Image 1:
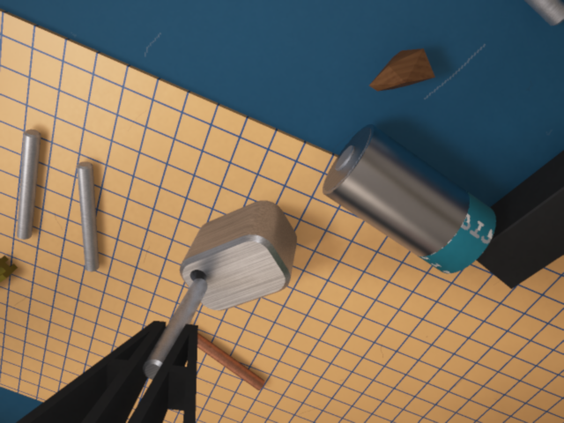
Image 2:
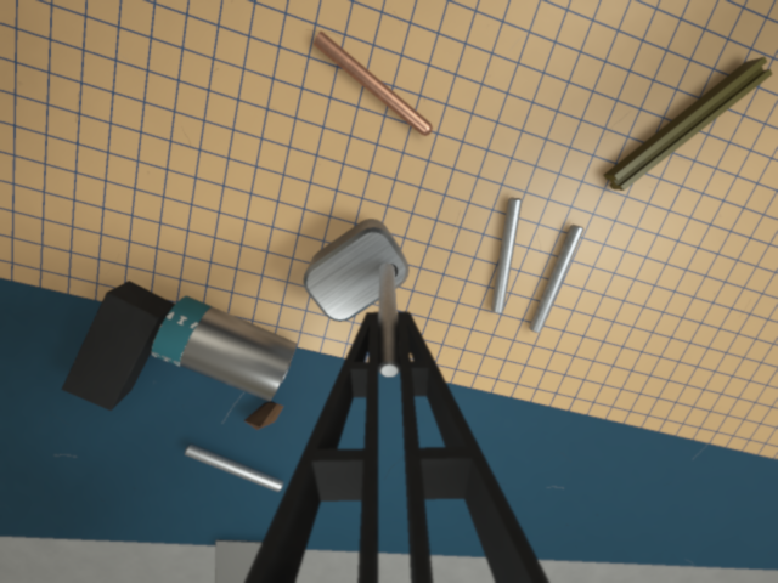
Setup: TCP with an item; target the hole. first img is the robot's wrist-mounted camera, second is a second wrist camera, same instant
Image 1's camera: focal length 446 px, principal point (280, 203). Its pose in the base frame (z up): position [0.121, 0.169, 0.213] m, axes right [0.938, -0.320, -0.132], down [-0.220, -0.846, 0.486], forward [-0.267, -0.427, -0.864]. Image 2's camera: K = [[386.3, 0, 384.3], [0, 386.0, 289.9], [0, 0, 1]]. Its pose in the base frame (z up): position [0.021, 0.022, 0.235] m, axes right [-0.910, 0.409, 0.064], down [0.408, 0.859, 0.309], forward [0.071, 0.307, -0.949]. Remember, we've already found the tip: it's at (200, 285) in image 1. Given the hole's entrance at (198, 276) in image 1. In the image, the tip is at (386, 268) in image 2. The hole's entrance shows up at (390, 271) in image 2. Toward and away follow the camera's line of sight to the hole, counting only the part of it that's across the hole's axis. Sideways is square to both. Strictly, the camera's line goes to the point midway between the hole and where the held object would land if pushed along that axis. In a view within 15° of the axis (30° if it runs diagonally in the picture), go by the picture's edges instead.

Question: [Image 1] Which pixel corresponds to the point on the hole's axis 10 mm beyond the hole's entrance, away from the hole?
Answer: (191, 291)
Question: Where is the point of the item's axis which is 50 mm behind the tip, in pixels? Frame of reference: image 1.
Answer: (165, 348)
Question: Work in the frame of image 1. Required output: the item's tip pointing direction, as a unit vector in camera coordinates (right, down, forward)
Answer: [0.05, -0.23, 0.97]
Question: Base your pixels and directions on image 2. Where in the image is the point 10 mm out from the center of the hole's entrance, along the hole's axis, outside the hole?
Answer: (391, 277)
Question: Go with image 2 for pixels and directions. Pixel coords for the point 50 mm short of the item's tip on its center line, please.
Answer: (388, 343)
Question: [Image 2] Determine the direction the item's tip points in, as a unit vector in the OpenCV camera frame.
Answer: [-0.01, -0.56, 0.83]
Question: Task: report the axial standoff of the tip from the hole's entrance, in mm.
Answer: 3 mm
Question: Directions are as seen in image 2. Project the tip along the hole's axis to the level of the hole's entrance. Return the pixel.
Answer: (386, 267)
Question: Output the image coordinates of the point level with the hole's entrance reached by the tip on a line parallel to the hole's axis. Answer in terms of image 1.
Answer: (202, 280)
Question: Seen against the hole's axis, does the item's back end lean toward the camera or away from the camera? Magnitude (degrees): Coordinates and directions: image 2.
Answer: away, 15 degrees
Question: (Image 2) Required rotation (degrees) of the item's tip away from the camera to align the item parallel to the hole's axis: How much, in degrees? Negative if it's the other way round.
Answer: 15
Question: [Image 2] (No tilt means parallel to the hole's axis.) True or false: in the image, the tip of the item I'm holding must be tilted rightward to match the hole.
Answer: False
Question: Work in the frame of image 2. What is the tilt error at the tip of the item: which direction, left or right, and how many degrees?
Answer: Right, 7°
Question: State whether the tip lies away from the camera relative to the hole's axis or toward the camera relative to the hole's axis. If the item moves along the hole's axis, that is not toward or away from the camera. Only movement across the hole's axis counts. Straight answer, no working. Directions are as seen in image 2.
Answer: toward
